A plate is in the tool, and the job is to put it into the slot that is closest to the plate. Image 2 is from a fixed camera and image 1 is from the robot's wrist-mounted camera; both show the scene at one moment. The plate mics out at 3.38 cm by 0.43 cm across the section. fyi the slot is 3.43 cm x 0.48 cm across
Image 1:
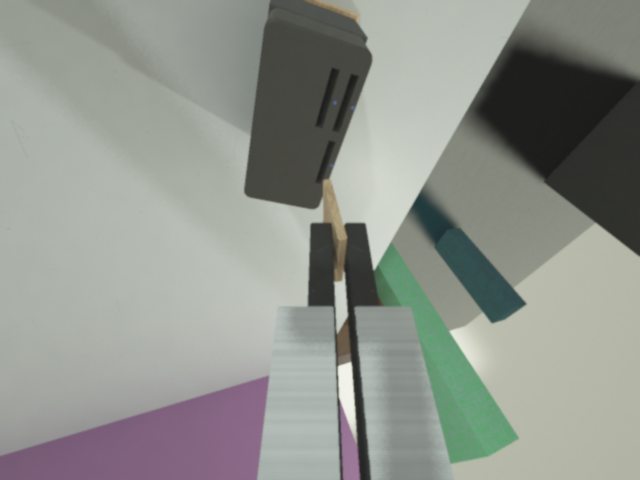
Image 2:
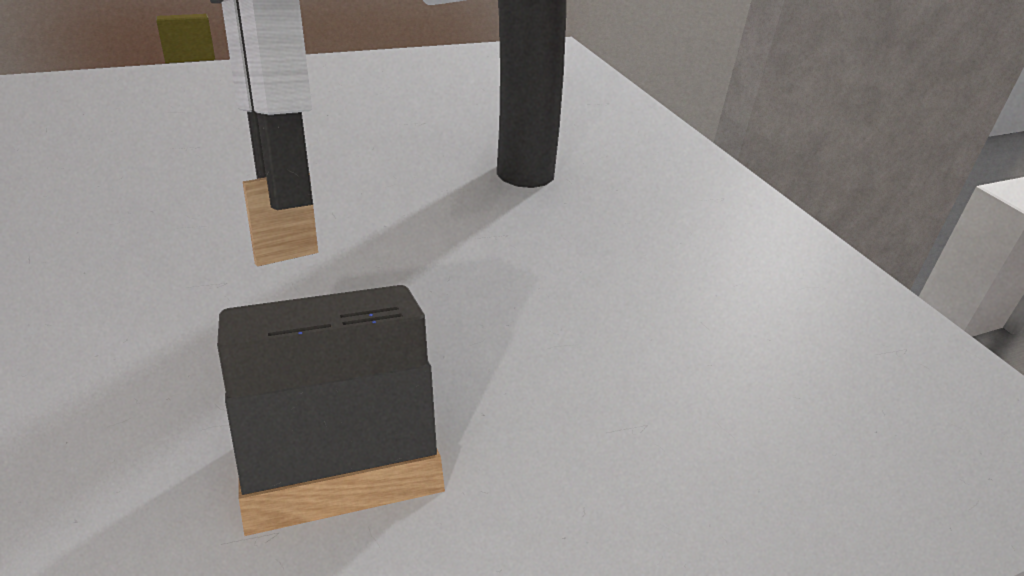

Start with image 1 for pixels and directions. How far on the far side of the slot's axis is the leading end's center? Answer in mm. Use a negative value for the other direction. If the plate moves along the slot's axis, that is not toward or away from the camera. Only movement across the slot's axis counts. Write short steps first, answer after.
Image 1: leading end at [326, 202], slot at [324, 163]
Image 2: leading end at [287, 258], slot at [299, 329]
Let g be the gap along the axis, d the offset away from image 1's camera, and s the offset to the right in image 1
s ≈ -1.7 mm
In image 1 it looks 22.7 mm out along the axis: 0.52 g + 0.85 d + 0.01 s = 22.7
In image 2 it looks 39.2 mm out along the axis: 0.92 g - 0.15 d - 0.35 s = 39.2
Solving: g = 42.1 mm, d = 1.0 mm
=> 1.0

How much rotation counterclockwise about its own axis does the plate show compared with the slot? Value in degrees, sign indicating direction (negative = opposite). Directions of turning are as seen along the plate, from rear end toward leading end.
16
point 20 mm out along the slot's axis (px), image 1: [326, 180]
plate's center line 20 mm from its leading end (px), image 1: [331, 226]
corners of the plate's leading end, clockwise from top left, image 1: [323, 179], [330, 179], [329, 222], [322, 223]
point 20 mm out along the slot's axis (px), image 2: [295, 296]
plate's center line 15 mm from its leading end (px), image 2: [283, 232]
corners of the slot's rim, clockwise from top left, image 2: [267, 332], [330, 323], [331, 326], [268, 336]
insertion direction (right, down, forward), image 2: [0.02, 0.93, 0.35]
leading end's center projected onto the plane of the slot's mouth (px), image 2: [296, 329]
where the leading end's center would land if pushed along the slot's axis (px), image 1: [322, 165]

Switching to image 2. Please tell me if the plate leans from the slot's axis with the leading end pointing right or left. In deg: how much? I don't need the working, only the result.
0°
